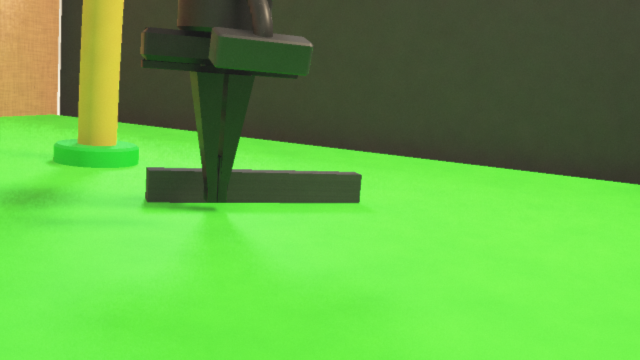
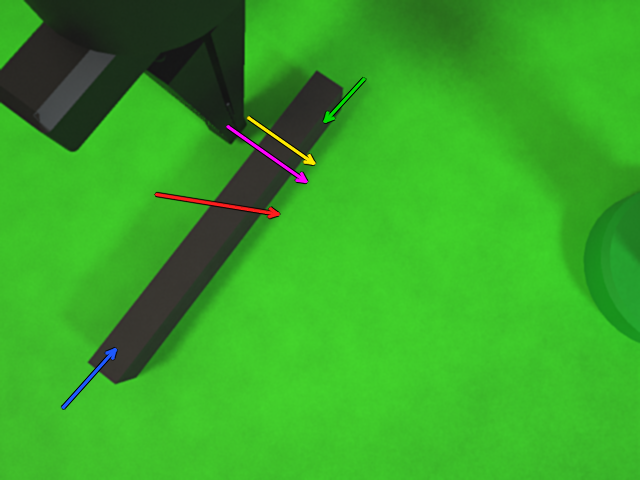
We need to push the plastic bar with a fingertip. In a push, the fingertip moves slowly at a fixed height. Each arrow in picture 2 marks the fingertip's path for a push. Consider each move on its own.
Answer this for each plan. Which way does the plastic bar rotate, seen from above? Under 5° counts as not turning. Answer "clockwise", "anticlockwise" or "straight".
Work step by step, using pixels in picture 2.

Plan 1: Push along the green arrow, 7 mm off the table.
Center of mass: (226, 223)
Path: (364, 79) to (325, 121)
The line of the push goes through the center of mass.
That leaves almost no lever to turn it.
Answer: straight

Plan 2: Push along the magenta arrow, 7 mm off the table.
Center of mass: (226, 223)
Path: (228, 126) to (305, 181)
Looking along the push, its line passes 46 mm left of the center of mass.
Pushing on the left turns it clockwise.
Answer: clockwise
